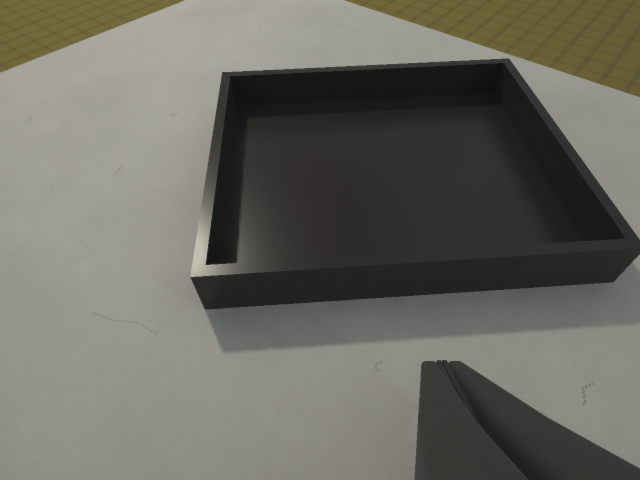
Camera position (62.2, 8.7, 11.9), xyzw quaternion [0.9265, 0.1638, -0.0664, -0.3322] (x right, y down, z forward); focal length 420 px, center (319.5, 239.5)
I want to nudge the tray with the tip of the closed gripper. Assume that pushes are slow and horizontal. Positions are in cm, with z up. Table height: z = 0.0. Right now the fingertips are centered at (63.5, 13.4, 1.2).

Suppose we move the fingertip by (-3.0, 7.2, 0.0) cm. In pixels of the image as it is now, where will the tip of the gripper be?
(393, 182)

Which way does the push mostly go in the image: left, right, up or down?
up

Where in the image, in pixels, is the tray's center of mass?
(384, 168)

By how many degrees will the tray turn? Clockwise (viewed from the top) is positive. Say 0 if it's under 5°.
0
